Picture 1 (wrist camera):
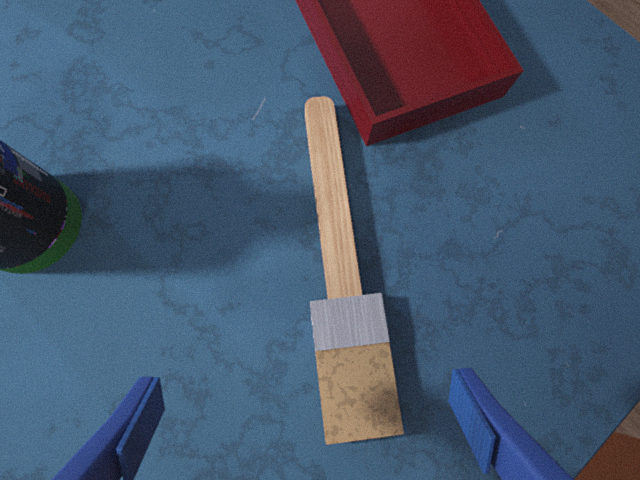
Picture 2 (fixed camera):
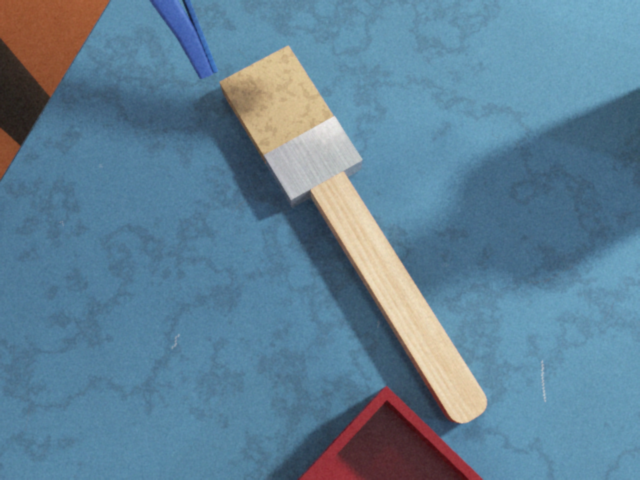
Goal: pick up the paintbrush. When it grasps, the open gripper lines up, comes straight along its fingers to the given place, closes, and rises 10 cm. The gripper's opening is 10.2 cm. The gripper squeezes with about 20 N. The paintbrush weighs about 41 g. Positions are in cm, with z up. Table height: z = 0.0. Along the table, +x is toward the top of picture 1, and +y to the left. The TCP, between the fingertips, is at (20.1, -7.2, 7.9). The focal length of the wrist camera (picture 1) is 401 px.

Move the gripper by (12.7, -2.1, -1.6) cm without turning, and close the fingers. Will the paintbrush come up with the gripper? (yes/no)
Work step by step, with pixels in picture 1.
Open fingertips: (247, 104) and (458, 103)
Their height above the table: 6.2 cm
Way in: clear.
Between the pads: nothing. They close 5.7 cm short of it.
Answer: no

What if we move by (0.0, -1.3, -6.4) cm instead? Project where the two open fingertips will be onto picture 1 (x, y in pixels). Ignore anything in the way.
(232, 380) and (431, 374)

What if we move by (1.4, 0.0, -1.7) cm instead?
(181, 350) and (433, 344)

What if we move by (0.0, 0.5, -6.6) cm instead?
(197, 380) and (397, 374)
